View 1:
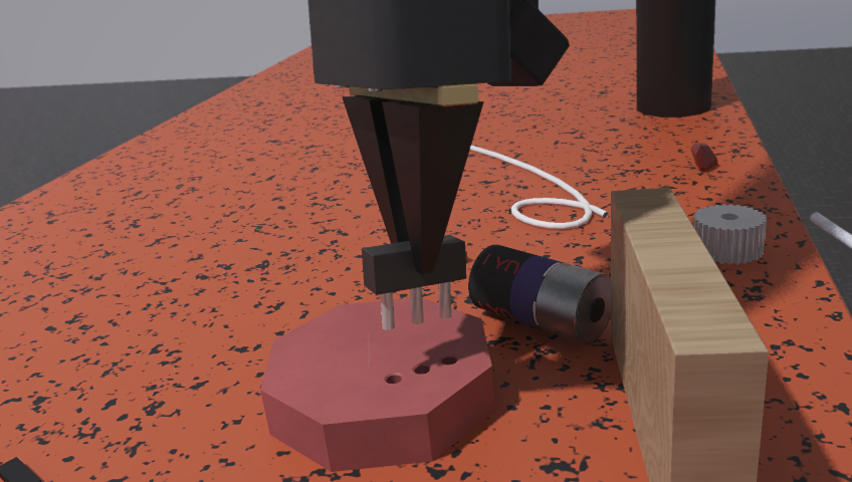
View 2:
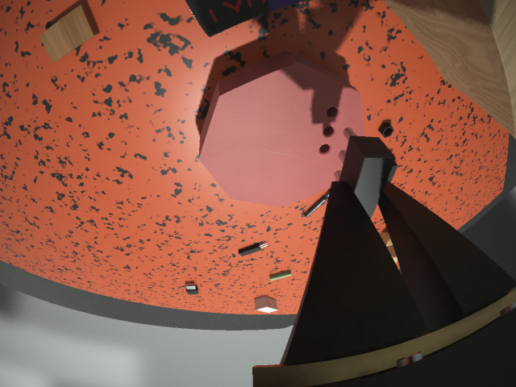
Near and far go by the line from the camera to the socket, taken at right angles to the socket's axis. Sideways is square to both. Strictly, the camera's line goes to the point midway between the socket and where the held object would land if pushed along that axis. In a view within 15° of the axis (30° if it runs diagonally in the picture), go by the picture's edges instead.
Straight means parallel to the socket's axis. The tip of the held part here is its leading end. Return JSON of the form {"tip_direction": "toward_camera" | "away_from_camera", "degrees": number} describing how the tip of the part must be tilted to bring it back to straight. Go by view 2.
{"tip_direction": "toward_camera", "degrees": 10}
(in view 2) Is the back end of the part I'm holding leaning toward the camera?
Yes.
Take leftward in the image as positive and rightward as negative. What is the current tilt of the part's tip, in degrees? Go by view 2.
-2°
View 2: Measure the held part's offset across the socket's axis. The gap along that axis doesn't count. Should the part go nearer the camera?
No
